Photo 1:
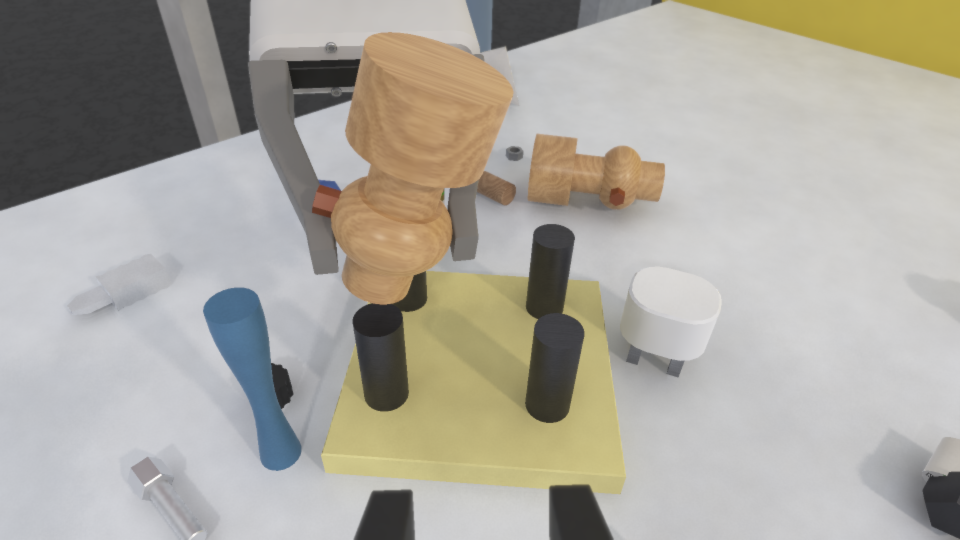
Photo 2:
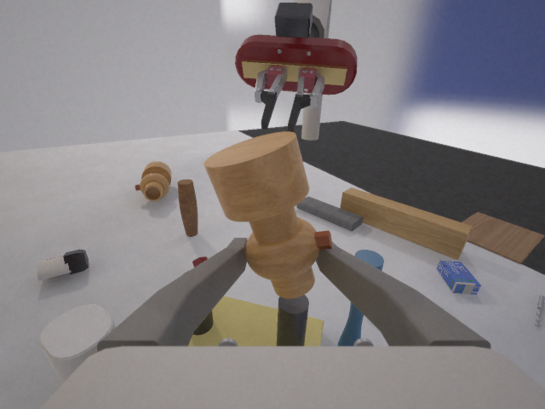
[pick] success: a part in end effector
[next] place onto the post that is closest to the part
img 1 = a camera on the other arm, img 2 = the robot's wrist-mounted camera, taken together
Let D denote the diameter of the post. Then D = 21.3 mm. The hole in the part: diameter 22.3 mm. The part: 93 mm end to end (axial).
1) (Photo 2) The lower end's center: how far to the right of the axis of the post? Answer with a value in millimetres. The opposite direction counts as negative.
-1

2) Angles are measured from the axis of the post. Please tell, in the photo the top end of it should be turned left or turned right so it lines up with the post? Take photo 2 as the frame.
right

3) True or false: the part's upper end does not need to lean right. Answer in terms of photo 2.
false

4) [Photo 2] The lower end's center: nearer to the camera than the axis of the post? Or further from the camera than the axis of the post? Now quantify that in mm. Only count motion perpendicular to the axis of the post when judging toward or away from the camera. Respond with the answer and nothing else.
nearer, 2 mm

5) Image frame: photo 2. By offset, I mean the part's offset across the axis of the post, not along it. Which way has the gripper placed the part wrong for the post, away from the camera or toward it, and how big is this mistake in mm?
Toward the camera, 2 mm.
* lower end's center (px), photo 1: [375, 281]
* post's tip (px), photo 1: [377, 319]
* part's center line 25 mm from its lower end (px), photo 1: [390, 233]
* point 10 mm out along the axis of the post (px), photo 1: [375, 301]
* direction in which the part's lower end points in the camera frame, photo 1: [-0.33, 0.75, 0.58]
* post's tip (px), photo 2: [293, 301]
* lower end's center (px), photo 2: [294, 282]
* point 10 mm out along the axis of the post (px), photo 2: [294, 290]
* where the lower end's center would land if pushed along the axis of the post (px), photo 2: [292, 304]
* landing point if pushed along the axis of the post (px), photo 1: [379, 314]
